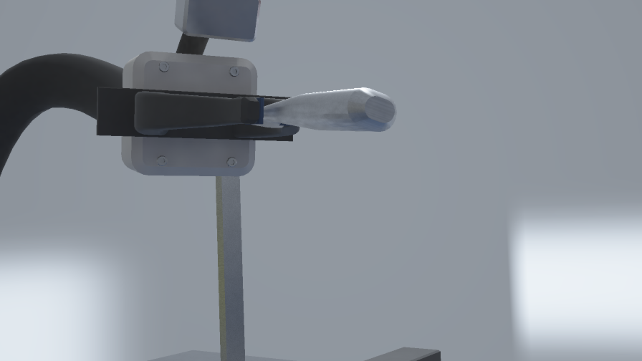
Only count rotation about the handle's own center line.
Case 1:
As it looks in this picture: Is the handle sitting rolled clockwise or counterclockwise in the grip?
clockwise
